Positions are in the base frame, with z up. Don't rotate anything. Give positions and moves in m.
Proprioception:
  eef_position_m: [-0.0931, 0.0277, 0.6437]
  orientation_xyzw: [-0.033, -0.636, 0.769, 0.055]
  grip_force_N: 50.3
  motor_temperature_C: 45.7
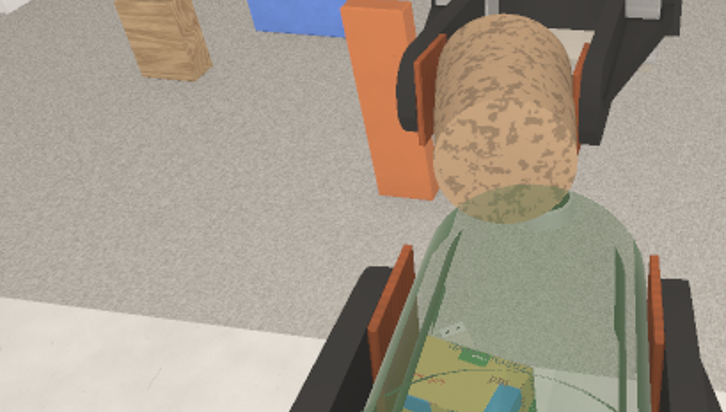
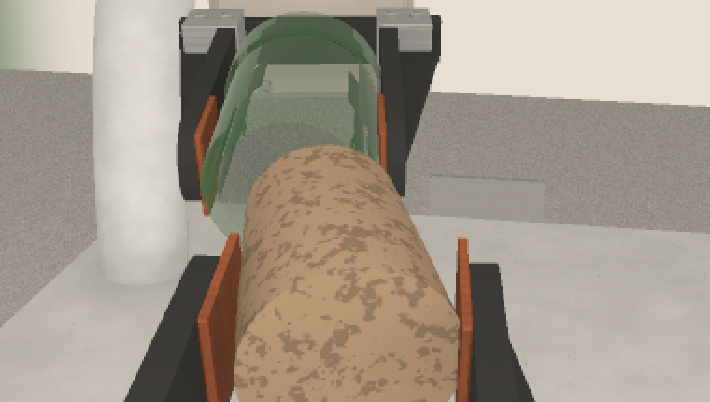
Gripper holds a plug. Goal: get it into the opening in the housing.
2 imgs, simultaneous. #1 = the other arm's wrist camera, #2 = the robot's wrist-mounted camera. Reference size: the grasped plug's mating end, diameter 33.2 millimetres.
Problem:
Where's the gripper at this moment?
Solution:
[-0.0931, 0.0277, 0.6437]
